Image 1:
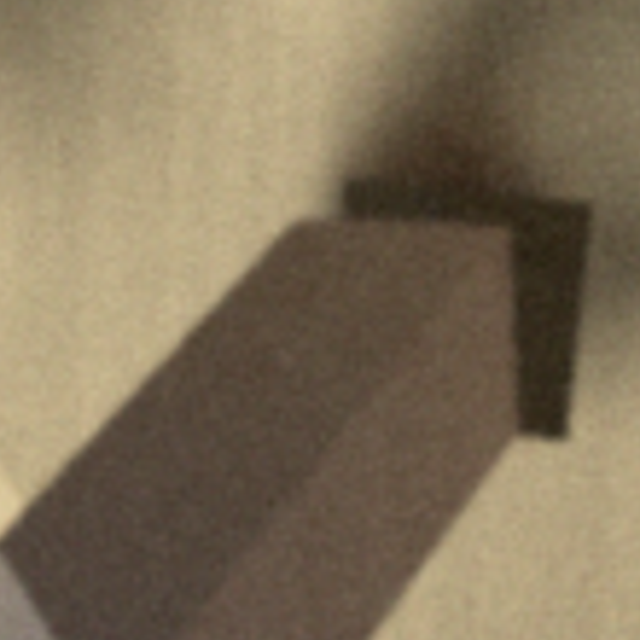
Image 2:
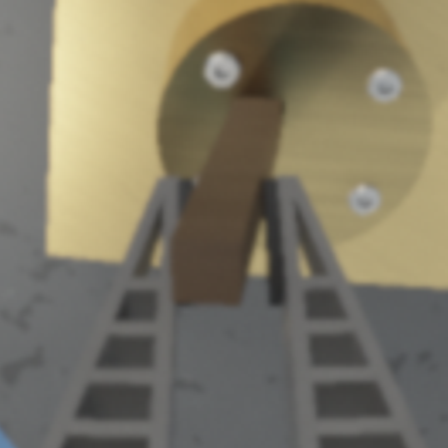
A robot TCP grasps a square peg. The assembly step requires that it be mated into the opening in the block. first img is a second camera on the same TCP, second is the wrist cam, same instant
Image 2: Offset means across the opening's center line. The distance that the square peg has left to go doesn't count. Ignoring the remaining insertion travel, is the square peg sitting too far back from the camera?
No.
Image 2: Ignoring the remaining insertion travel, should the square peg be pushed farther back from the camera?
Yes.
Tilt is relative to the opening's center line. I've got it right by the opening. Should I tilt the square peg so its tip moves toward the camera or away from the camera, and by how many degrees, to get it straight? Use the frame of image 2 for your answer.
Tip toward the camera, 9°
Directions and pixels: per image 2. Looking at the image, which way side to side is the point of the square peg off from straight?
Right
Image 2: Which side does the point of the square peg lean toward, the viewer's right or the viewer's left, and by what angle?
The viewer's right, 6°
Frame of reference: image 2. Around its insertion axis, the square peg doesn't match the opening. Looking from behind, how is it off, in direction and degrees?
Counter-clockwise by 6°
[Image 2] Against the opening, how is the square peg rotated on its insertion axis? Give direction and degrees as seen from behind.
Anticlockwise 6°
